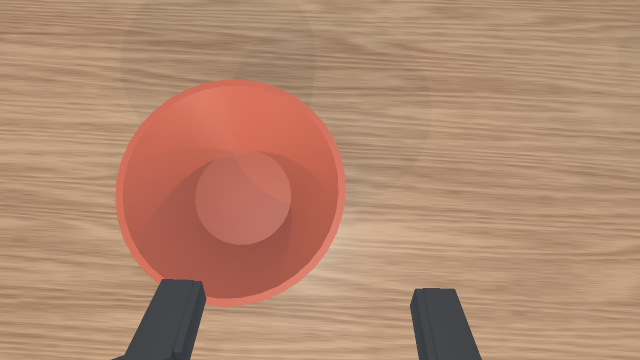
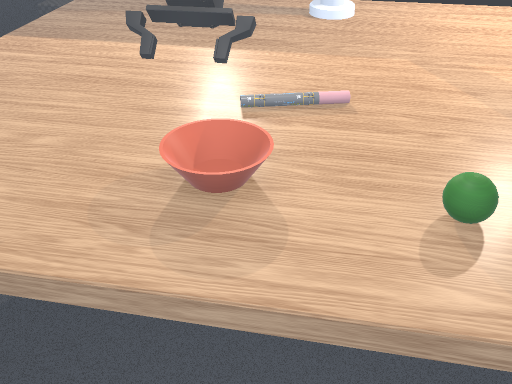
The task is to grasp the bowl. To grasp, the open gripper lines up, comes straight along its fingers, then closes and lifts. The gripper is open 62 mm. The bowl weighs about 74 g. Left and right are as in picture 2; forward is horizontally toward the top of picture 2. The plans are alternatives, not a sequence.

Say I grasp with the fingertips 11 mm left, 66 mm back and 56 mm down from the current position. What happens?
The fingers miss it, and close on air.

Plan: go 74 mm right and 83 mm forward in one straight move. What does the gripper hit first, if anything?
Nothing
